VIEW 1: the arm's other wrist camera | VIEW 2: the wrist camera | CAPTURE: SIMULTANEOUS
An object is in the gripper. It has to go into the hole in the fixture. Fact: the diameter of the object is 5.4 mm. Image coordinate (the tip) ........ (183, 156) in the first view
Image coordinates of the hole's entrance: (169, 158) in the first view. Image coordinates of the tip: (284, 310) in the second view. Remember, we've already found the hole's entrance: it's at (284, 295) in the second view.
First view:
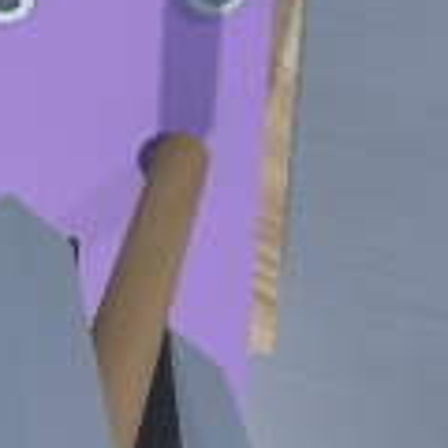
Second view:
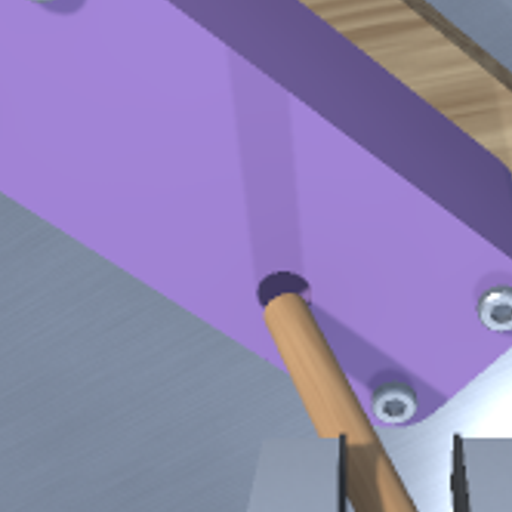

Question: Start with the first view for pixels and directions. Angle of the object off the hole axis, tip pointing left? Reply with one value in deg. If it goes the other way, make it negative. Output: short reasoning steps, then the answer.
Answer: Tip at (183, 156)
30 mm back along its center line: (136, 303)
If it were straight, that would be at (217, 386)
The difference has a component of 67.6 px left
At about 12.51 px/mm, that's 67.6 / 12.51 = 5.4 mm
Its tail end leans asin(5.4 / 30) = 10° that way, so its tip points right
Answer: -10
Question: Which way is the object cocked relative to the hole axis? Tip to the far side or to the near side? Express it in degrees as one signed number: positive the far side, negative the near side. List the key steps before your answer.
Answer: Tip at (183, 156)
30 mm back along its center line: (136, 303)
If it were straight, that would be at (217, 386)
The difference has a component of 75.7 px to the near side
At about 8.82 px/mm, that's 75.7 / 8.82 = 8.6 mm
Its tail end leans asin(8.6 / 30) = 17° that way, so its tip points to the far side
Answer: 17
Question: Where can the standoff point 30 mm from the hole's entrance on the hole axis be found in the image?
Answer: (200, 386)
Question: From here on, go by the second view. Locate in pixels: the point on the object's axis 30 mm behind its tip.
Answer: (372, 484)
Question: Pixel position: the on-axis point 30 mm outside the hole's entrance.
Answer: (267, 478)
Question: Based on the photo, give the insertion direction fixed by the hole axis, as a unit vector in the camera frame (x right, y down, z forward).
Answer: [0.00, -0.55, 0.84]
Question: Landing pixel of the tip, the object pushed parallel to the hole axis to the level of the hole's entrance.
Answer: (285, 305)
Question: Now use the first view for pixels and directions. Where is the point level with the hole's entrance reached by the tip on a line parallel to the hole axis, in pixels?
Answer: (182, 150)
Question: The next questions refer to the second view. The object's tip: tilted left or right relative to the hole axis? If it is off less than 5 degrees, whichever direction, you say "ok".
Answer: left
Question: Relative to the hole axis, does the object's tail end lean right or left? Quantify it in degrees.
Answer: right, 20 degrees
